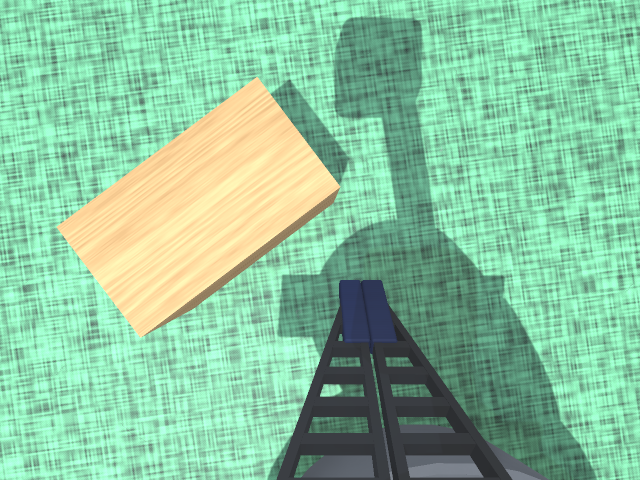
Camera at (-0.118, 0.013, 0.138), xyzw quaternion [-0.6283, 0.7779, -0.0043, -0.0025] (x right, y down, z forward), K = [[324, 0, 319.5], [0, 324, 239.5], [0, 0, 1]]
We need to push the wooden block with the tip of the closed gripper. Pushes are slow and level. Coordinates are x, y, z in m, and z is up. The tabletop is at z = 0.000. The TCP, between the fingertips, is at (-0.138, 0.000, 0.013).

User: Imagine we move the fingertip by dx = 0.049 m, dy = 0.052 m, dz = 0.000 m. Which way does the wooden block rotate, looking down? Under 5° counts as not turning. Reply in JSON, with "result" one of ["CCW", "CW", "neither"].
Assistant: {"result": "CCW"}

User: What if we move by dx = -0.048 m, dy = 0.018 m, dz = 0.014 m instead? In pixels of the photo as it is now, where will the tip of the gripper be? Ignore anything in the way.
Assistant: (343, 439)

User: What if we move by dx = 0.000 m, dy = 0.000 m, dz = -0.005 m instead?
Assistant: (358, 284)
